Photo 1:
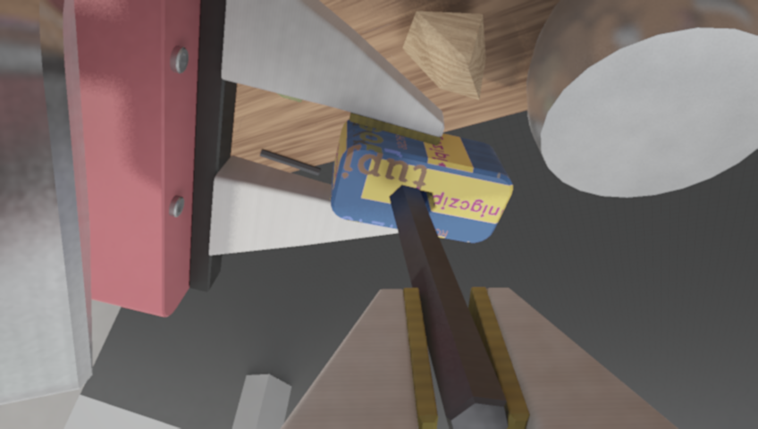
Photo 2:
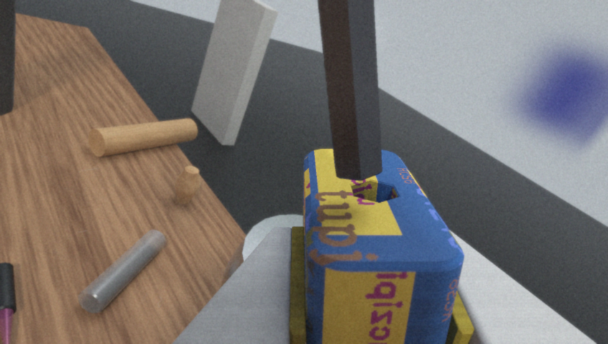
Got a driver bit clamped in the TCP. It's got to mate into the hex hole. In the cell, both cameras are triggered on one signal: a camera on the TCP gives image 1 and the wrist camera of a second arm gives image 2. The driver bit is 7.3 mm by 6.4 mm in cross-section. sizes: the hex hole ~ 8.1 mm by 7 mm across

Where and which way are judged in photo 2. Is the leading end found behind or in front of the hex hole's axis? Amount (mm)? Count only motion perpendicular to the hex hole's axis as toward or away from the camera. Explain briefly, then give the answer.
Photo 2: leading end at (357, 171), hex hole at (374, 190)
Photo 1: leading end at (405, 199), hex hole at (419, 203)
Let g be the gap along the axis, d the offset away from photo 2's camera, and s the offset to the right in photo 2
s ≈ -2.6 mm
In photo 2 it looks 2.4 mm out along the axis: 0.9 g + 0.43 d + 0.01 s = 2.4
In photo 1 it looks -2.5 mm across the axis (right is positive): 0.78 d - 0.63 s = -2.5
Solving: g = 5.2 mm, d = -5.3 mm
Final answer: In front, 5.3 mm
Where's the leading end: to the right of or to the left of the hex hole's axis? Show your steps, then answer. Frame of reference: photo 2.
Leading end at (357, 171), hex hole at (374, 190)
Gap along the axis ≈ 5.3 mm
Pushed straight in, it lands at (355, 204)
Its miss has a component of 17.3 px to the left
Scale that way ≈ 6.58 px/mm
Offset = 17.3 / 6.58 = 2.6 mm
Final answer: Left
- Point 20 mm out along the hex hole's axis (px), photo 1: (431, 262)
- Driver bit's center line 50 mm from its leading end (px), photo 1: (467, 386)
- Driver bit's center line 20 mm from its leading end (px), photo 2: (346, 21)
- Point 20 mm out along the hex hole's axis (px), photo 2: (386, 60)
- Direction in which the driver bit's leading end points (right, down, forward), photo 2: [0.13, 0.91, 0.40]
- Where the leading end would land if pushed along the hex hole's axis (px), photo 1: (403, 186)
